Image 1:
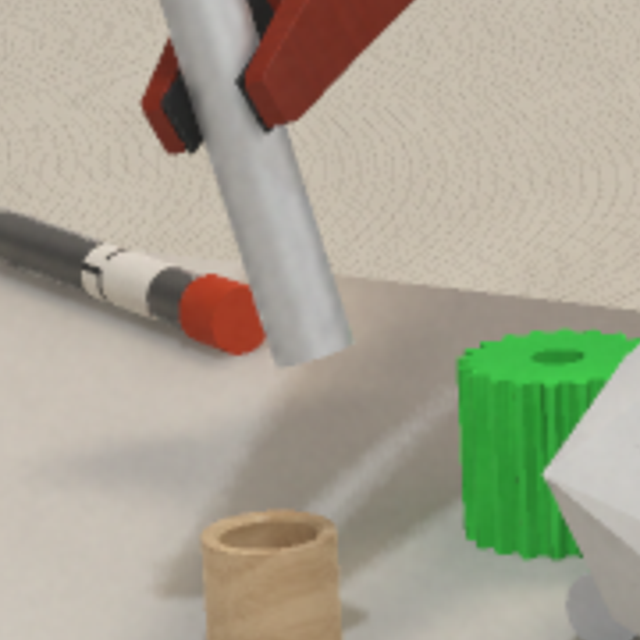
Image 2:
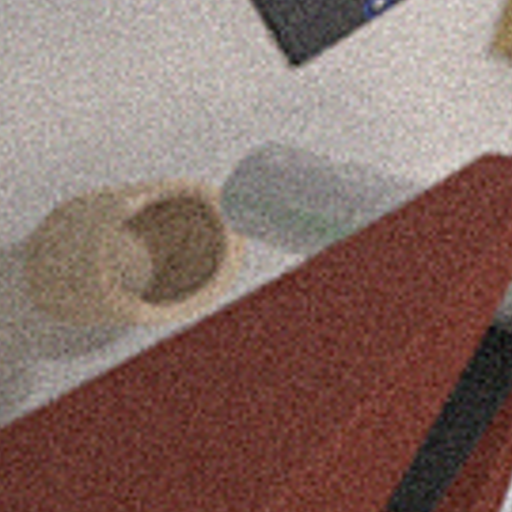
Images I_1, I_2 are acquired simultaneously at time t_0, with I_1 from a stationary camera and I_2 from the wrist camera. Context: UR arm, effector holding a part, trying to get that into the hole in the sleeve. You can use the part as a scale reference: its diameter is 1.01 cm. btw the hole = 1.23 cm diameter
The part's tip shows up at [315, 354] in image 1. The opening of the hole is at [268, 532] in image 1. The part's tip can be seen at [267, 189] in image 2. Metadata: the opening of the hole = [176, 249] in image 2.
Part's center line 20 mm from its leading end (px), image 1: [265, 197]
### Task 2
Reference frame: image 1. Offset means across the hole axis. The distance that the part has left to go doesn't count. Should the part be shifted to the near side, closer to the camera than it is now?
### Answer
No
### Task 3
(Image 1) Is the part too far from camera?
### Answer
No
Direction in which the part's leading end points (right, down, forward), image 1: [0.29, 0.95, 0.10]
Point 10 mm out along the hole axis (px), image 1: [264, 454]
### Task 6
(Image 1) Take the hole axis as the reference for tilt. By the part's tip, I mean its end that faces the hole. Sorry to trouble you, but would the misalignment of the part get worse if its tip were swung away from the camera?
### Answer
No
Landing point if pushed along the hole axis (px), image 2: [140, 203]
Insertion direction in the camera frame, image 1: [0.03, 0.97, 0.24]
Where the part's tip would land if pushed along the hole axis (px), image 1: [324, 532]
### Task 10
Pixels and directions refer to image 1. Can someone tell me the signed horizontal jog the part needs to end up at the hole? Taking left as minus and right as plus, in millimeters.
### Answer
-7 mm
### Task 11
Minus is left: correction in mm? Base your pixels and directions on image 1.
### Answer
-7 mm
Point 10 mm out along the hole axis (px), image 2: [229, 245]
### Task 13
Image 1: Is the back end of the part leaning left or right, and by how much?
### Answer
Left, 14°
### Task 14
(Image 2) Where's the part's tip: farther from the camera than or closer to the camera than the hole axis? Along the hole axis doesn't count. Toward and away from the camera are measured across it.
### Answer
Closer
